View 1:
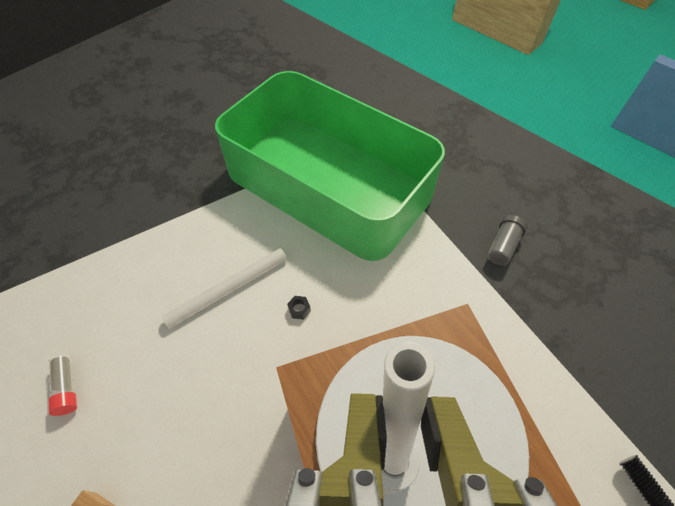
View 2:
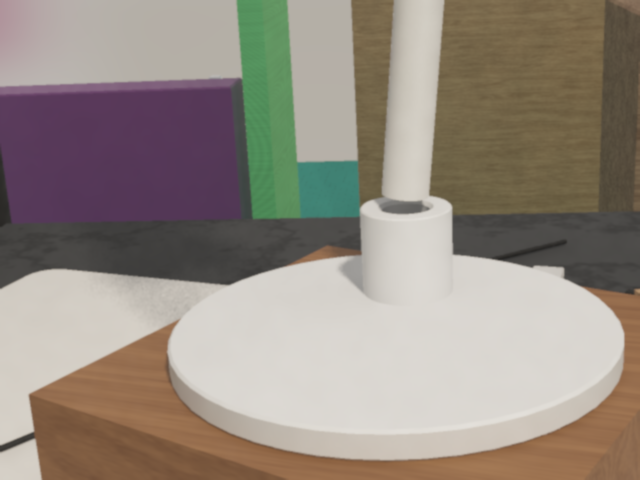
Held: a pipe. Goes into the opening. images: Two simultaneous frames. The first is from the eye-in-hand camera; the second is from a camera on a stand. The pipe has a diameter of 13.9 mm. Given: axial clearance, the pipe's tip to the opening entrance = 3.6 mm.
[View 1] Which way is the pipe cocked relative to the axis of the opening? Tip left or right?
Right
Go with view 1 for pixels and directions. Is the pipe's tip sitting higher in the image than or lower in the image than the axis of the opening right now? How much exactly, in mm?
0.0 mm
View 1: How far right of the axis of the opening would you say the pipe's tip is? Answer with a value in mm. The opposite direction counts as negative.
0.0
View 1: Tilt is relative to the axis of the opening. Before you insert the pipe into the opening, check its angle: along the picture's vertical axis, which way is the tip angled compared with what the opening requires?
Down
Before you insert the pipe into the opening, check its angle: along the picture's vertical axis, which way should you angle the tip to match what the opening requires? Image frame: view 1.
Up
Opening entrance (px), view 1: (393, 460)
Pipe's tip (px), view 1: (394, 459)
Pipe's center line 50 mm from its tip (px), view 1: (398, 435)
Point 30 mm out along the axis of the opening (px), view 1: (401, 451)
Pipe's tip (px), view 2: (405, 194)
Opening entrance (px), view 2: (405, 206)
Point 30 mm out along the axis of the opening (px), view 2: (402, 106)
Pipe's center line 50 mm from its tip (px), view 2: (417, 22)
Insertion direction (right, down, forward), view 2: [0.05, 0.95, 0.30]
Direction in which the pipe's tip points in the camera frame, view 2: [-0.04, 0.95, 0.30]
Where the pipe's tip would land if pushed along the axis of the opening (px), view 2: (405, 206)
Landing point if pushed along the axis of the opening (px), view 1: (393, 460)
